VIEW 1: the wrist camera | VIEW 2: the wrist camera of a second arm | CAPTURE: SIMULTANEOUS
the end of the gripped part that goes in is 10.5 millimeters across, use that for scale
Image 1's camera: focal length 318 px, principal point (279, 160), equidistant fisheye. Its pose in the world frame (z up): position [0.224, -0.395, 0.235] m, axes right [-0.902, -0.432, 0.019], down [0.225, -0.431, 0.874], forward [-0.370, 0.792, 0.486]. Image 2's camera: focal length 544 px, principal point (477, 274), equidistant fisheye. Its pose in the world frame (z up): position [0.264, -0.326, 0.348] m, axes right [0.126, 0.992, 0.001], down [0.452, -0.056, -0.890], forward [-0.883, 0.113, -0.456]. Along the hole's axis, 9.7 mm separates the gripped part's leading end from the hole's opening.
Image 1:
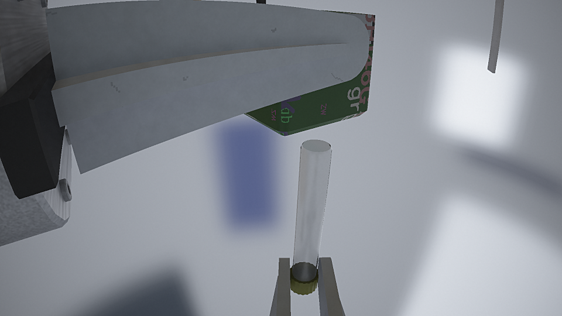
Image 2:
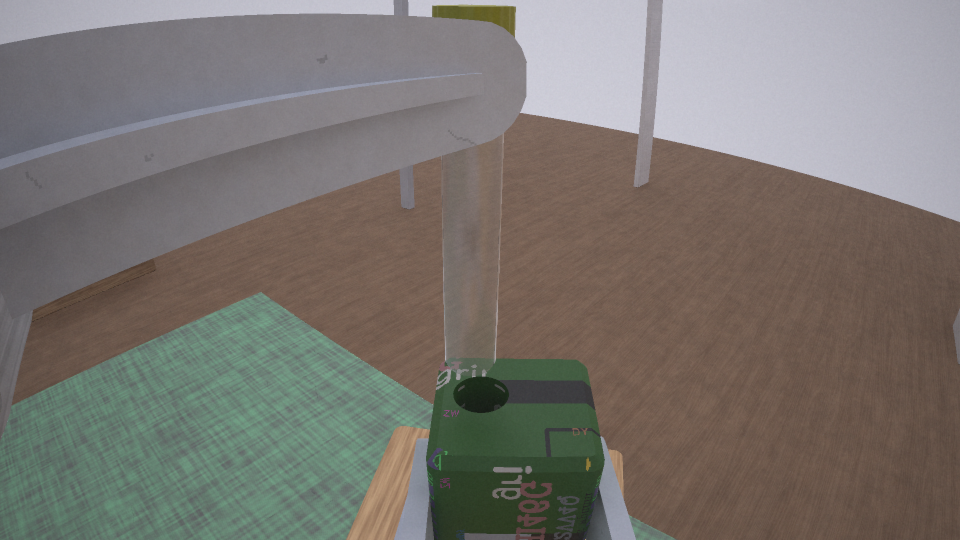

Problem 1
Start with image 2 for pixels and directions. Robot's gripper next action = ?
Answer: Shift the gripped part 2.3 mm right and 0.8 mm away from the camera. Then slide it straight in.
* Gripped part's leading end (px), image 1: (316, 145)
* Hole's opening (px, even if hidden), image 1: (315, 115)
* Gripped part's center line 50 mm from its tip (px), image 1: (306, 254)
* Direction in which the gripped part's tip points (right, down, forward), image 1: [0.02, -0.88, -0.48]
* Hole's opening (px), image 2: (481, 394)
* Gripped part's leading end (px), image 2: (470, 361)
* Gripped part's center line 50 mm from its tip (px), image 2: (472, 120)
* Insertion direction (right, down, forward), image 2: [0.00, 0.88, 0.48]
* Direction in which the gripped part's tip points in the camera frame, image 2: [-0.01, 0.87, 0.49]
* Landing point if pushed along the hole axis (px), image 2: (470, 396)
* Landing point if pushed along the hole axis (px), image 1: (318, 117)
